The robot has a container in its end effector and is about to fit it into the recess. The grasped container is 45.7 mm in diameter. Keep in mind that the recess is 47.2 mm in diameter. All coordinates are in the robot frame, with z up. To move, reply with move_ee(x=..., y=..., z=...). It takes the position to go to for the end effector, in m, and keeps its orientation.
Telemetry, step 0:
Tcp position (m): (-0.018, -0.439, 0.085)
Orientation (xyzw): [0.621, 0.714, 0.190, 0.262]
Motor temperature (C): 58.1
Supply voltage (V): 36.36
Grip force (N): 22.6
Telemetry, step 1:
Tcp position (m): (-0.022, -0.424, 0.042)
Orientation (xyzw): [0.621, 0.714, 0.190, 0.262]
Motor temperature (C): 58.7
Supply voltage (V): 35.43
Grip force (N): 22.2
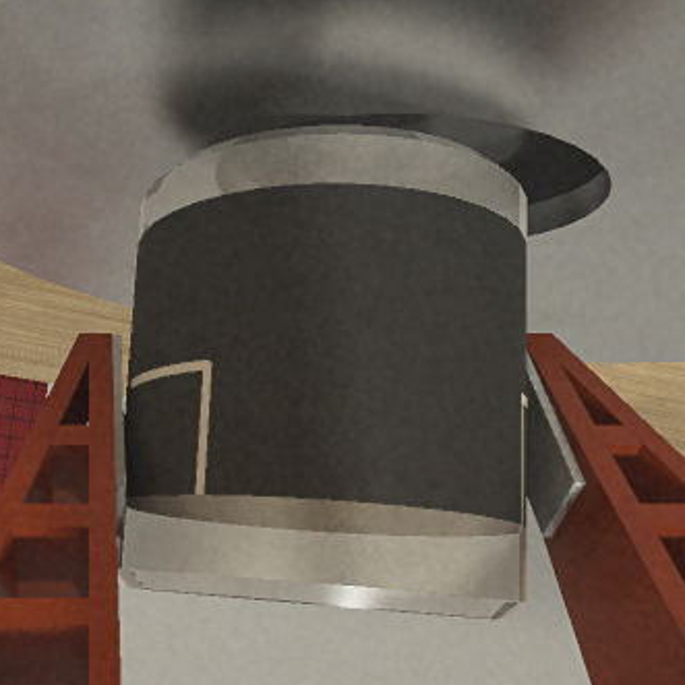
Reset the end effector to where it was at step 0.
move_ee(x=-0.018, y=-0.439, z=0.085)

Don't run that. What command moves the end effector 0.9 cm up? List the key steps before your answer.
Now at (-0.022, -0.424, 0.042)
Move by (0.000, 0.000, 0.009)
x: -0.022 + 0.000 = -0.022
y: -0.424 + 0.000 = -0.424
z: 0.042 + 0.009 = 0.051
Answer: move_ee(x=-0.022, y=-0.424, z=0.051)

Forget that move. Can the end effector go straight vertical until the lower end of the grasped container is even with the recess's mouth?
move_ee(x=-0.022, y=-0.424, z=0.038)
